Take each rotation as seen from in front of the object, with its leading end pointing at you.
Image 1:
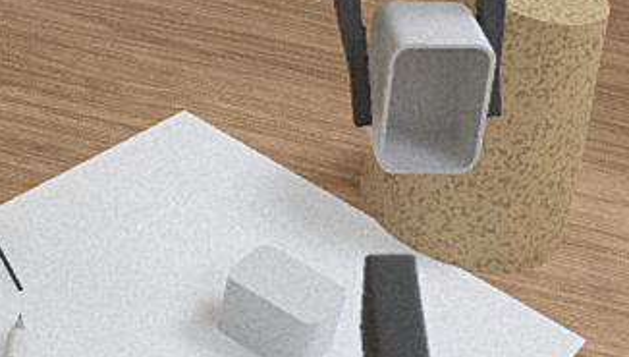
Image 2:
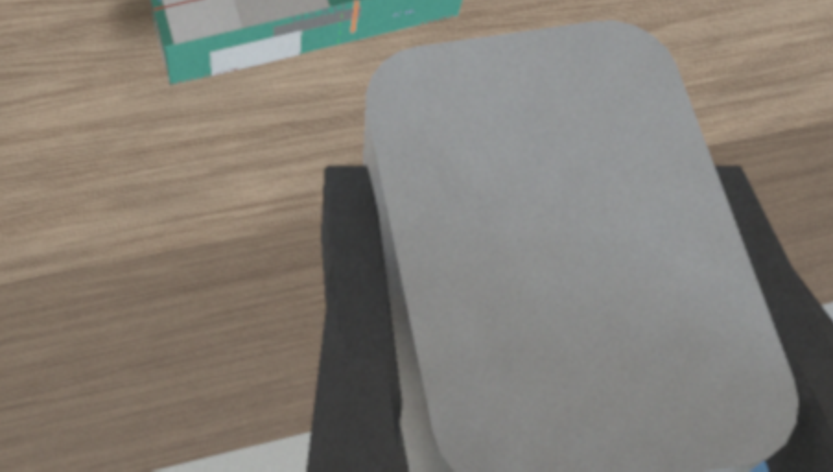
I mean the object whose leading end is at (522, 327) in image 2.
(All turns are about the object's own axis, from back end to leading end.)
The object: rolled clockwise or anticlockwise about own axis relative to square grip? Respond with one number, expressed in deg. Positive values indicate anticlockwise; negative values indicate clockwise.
-7.3
